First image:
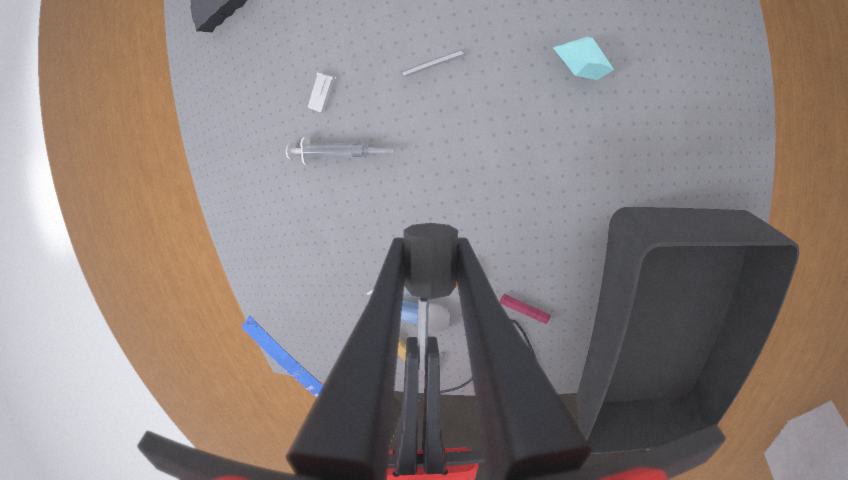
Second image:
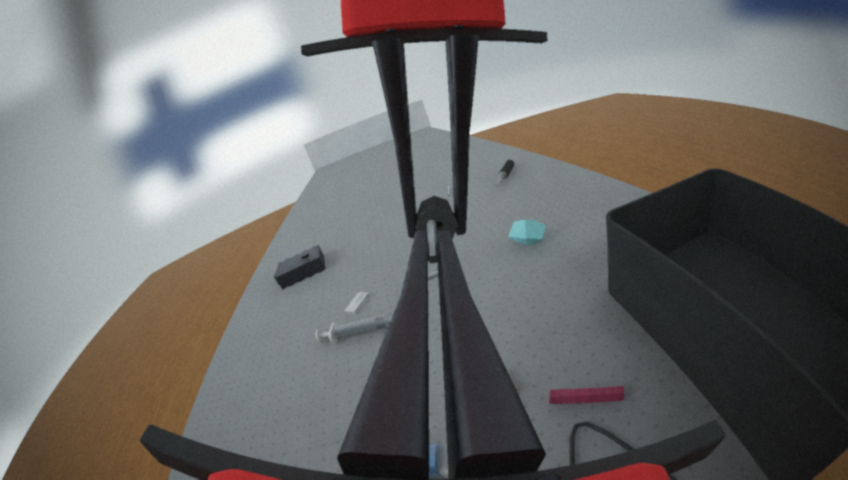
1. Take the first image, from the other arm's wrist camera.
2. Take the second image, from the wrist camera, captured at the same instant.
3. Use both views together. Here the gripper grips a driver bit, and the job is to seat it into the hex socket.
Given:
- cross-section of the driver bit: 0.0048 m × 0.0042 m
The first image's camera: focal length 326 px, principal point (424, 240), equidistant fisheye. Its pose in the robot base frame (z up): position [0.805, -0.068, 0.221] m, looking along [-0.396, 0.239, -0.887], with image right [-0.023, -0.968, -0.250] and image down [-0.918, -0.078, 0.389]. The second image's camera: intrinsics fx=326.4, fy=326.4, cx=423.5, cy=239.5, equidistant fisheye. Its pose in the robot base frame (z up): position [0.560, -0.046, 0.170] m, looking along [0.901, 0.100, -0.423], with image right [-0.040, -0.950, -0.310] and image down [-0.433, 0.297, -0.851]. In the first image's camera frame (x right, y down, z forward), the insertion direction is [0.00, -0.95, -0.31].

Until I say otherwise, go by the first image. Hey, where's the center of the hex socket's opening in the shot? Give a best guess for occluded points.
(432, 288)

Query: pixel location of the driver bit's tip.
(423, 299)

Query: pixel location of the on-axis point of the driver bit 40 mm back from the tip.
(422, 364)

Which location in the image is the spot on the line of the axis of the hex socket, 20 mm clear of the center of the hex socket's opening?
(432, 325)

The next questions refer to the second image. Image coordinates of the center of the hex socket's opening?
(438, 225)

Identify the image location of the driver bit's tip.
(431, 223)

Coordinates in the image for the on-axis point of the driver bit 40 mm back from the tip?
(432, 256)

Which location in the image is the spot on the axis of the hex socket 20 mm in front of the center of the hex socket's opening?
(441, 238)

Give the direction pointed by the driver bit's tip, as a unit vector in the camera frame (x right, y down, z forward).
[0.01, -0.40, 0.92]

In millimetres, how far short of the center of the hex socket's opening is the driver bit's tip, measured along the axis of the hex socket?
4.0 mm

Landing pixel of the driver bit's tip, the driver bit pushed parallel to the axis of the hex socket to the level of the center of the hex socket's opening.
(431, 221)

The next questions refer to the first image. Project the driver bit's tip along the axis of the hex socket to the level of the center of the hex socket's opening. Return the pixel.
(423, 291)

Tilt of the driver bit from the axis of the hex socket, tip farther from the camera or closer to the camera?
closer

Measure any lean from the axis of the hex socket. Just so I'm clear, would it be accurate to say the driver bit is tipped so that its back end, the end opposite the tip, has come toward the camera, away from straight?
No

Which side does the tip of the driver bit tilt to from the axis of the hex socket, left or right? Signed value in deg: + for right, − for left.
1

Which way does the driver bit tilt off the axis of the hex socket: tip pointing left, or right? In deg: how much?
right, 1°

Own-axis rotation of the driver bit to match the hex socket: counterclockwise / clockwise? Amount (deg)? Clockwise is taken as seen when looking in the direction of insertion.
Unclear from this view: probably between 20° clockwise and 9° counterclockwise. I'd look again from closer, or from another side.

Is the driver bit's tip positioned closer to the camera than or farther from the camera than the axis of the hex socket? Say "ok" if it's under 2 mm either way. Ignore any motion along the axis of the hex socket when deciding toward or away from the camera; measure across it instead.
closer

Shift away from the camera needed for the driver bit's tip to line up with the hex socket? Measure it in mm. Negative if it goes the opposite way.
2.9
